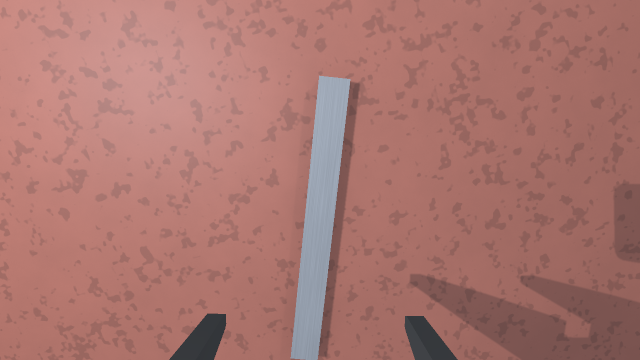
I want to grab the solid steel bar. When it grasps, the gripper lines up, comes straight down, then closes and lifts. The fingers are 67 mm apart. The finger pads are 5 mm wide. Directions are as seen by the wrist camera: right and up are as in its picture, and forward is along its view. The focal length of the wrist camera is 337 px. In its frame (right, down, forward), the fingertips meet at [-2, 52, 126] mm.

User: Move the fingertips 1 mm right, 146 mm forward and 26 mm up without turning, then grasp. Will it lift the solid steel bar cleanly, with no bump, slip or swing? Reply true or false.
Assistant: true

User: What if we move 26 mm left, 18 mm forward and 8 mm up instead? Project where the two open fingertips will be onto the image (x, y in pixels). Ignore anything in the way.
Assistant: [177, 283] and [334, 285]

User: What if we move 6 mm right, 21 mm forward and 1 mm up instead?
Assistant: [253, 297] and [406, 299]
